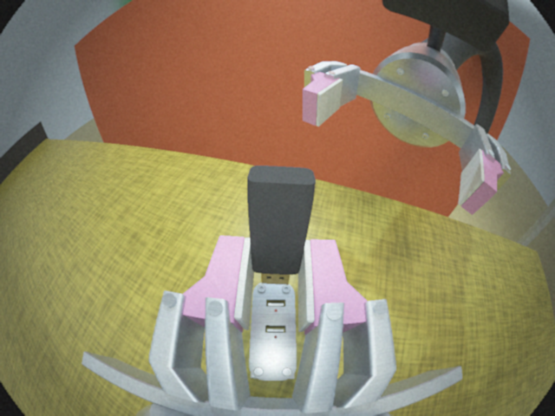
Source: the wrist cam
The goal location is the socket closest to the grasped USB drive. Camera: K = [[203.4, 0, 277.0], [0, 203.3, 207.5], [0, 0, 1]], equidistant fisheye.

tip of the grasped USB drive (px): (275, 280)
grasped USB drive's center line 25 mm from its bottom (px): (277, 242)
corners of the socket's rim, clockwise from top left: (266, 299), (285, 299), (285, 306), (266, 306)
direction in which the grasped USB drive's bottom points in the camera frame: [-0.04, 0.79, 0.61]
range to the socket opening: 13.4 cm
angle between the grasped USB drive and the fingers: 100 degrees
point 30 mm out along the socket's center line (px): (276, 287)
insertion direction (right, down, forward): [-0.02, 0.68, 0.74]
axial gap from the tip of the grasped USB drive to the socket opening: 43.8 mm
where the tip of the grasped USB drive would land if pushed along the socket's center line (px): (274, 305)
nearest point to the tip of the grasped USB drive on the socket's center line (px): (277, 276)
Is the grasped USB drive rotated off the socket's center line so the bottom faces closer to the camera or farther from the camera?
closer
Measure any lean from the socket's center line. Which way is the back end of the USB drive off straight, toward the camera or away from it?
Away from the camera, by 10°.
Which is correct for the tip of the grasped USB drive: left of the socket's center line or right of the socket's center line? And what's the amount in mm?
0.9 mm left
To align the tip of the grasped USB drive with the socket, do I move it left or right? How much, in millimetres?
0.9 mm right
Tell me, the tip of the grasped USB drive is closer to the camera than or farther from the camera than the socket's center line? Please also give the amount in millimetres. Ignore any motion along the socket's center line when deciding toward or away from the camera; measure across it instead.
1.9 mm closer
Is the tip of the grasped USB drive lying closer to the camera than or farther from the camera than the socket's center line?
closer
